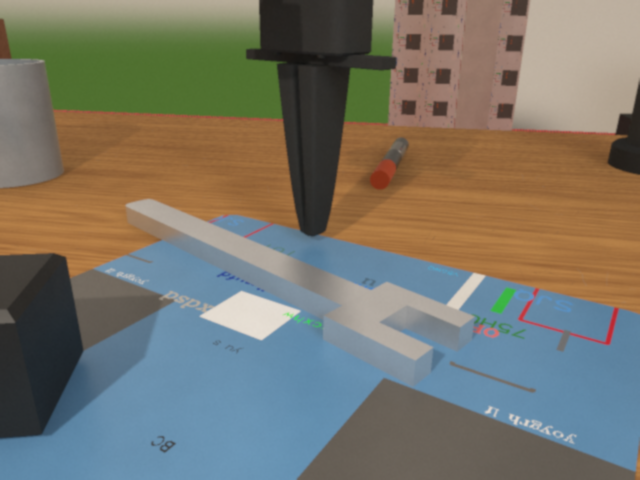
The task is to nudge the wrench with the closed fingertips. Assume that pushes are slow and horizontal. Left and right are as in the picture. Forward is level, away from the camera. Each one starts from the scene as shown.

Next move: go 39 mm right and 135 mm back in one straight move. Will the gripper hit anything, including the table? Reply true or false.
true

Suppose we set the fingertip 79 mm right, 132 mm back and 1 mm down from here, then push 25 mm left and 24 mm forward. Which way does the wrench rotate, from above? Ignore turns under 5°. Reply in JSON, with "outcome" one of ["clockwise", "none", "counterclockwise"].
{"outcome": "none"}

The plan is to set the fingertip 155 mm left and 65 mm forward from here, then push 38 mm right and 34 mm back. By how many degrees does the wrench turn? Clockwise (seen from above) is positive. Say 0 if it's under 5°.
0
